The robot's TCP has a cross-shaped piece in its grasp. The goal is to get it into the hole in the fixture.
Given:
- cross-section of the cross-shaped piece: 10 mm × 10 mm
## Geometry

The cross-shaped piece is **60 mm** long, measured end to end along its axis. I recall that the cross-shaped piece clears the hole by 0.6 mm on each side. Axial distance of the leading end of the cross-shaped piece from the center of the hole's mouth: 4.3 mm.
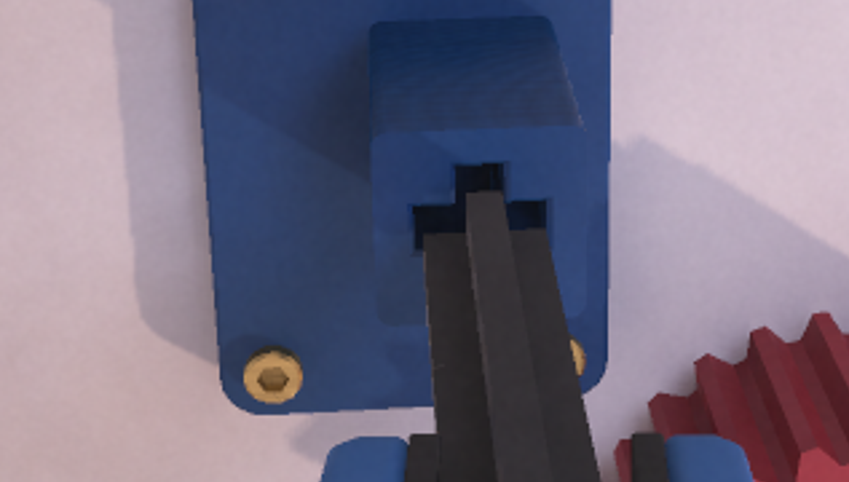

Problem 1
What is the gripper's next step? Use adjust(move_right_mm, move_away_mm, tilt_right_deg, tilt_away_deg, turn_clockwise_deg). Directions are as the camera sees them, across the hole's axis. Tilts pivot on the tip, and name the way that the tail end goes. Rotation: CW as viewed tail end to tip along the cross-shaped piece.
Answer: adjust(-0.1, 0.3, 0, 0, 0)
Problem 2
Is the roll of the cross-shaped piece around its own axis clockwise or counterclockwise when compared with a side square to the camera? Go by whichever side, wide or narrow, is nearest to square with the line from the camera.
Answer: Clockwise
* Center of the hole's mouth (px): [480, 227]
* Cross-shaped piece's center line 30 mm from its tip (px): [514, 456]
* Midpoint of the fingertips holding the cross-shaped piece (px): [536, 460]
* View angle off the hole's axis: 26.4°
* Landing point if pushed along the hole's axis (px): [481, 224]
